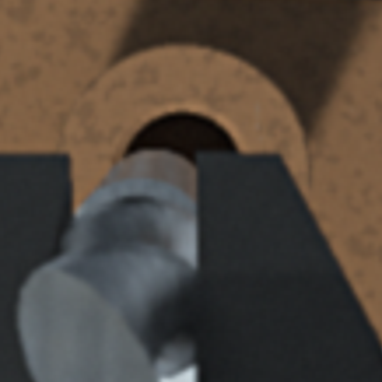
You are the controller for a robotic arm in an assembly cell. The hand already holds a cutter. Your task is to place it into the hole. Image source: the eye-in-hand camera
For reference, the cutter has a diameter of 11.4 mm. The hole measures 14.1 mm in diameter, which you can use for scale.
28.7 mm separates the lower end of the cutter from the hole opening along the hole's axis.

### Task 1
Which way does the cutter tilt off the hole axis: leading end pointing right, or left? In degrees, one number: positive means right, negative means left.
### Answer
0
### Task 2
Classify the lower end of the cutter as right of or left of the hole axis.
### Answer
left
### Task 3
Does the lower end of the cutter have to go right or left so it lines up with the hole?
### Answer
right
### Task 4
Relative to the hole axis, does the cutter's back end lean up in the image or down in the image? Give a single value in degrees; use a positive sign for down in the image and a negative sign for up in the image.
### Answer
0
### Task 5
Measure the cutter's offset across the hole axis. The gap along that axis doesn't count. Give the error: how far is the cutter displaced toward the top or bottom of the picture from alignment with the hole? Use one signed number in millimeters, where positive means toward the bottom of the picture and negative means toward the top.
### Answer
+2 mm
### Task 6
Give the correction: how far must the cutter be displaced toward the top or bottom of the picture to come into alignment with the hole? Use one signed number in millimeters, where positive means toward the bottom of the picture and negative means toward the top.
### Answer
-2 mm
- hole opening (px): x=182, y=174
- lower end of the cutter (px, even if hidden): x=154, y=209
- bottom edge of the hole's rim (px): x=182, y=237
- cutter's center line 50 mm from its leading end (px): x=133, y=272
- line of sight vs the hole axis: 4°
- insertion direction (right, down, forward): [0.00, 0.13, 0.99]
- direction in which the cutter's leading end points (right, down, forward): [0.00, 0.12, 0.99]
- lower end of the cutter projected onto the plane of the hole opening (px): x=161, y=188
